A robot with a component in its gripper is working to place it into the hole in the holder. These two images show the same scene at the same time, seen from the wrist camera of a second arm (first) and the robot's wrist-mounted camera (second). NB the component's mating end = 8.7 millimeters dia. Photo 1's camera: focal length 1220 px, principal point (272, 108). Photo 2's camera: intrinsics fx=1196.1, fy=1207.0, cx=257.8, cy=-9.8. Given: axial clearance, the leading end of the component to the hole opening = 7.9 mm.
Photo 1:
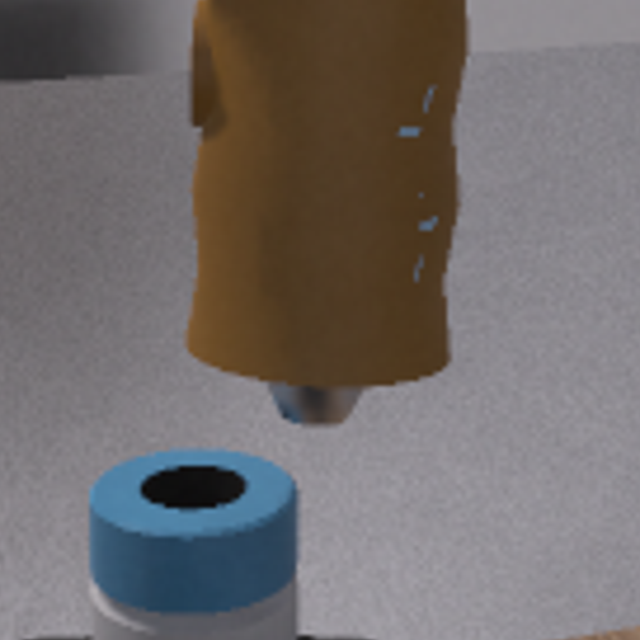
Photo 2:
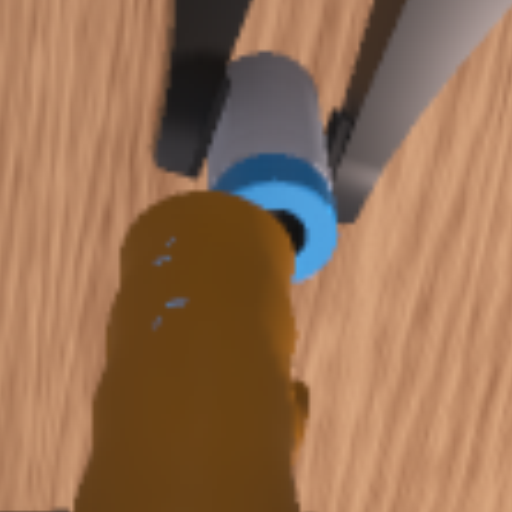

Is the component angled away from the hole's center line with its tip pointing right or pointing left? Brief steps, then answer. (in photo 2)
Tip at (209, 234)
30 mm back along its center line: (196, 396)
If it were straight, that would be at (209, 396)
The difference has a component of 12.4 px left
At about 8.68 px/mm, that's 12.4 / 8.68 = 1.4 mm
Its back end leans asin(1.4 / 30) = 3° that way, so its tip points right
So: right
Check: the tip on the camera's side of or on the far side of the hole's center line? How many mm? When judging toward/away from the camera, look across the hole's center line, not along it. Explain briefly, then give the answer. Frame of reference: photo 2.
Photo 2: tip at (209, 234), hole at (273, 236)
Photo 1: tip at (314, 414), hole at (193, 486)
Let g be the gap along the axis, d the offset away from photo 2's camera, and s the offset to the right in photo 2
s ≈ -9.0 mm
In photo 2 it looks -0.9 mm out along the axis: 0.61 g + 0.79 d + 0.03 s = -0.9
In photo 1 it looks 5.8 mm out along the axis: 0.92 g + 0.37 d - 0.13 s = 5.8
Solving: g = 7.8 mm, d = -6.8 mm
So: 6.8 mm to the camera's side
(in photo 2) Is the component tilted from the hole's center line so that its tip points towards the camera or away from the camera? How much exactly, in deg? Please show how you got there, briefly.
Tip at (209, 234)
30 mm back along its center line: (196, 396)
If it were straight, that would be at (209, 396)
The difference has a component of 0.5 px towards the camera
At about 6.58 px/mm, that's 0.5 / 6.58 = 0.1 mm
Its back end leans asin(0.1 / 30) = 0° that way
So: 0°
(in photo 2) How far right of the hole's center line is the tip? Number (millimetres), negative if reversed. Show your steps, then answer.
Tip at (209, 234), hole at (273, 236)
Gap along the axis ≈ 7.9 mm
Pushed straight in, it lands at (209, 200)
Its miss has a component of 61.9 px left
Scale that way ≈ 6.89 px/mm
Offset = 61.9 / 6.89 = 9.0 mm
So: -9.0
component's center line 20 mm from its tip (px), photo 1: (325, 191)
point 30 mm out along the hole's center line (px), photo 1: (191, 163)
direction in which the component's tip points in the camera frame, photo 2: [0.01, -0.44, 0.90]
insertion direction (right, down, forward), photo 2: [-0.03, -0.44, 0.90]
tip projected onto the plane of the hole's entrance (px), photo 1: (313, 499)
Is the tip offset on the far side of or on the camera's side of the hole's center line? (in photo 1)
camera's side
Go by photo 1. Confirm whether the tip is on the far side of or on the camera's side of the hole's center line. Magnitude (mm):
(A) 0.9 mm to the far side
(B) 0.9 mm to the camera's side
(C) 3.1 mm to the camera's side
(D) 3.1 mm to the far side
C
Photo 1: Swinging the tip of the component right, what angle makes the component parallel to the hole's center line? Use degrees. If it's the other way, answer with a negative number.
3
